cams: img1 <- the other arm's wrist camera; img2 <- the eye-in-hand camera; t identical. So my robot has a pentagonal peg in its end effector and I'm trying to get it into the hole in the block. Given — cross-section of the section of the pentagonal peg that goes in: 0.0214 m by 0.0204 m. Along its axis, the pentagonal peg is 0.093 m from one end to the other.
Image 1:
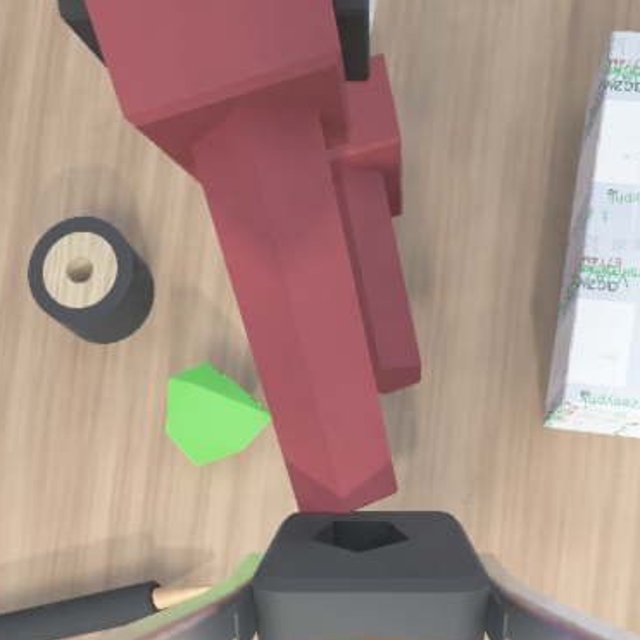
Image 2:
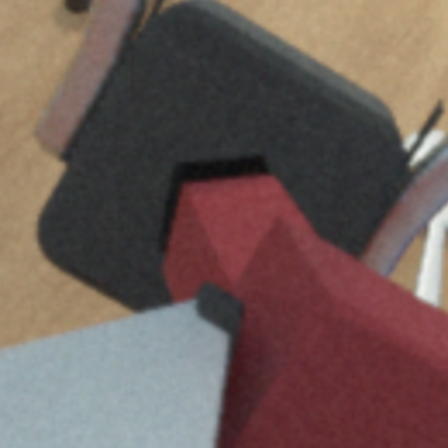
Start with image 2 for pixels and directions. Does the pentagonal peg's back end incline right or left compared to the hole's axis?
right

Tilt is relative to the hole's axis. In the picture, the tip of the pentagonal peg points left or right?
left

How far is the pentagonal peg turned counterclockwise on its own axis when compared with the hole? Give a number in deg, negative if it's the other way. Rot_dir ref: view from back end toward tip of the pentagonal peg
-1

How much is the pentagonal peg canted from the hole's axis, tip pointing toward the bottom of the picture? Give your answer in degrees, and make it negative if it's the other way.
-6

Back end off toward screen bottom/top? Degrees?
Toward screen bottom, 6°

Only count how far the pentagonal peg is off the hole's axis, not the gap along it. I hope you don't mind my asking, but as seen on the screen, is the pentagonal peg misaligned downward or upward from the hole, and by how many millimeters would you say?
Downward, 1.5 mm
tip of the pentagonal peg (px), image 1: (349,498)
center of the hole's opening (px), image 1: (359,534)
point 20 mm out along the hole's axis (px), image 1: (359,442)
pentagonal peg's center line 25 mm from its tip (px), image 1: (319,379)
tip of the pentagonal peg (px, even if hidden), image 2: (232,238)
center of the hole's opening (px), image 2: (224,219)
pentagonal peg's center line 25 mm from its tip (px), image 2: (260,290)
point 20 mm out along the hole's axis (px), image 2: (216,244)
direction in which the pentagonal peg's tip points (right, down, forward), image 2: [-0.22, -0.32, 0.92]
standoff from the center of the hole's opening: 8.0 mm
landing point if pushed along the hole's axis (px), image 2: (235,228)
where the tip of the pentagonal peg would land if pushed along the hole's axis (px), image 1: (350,533)
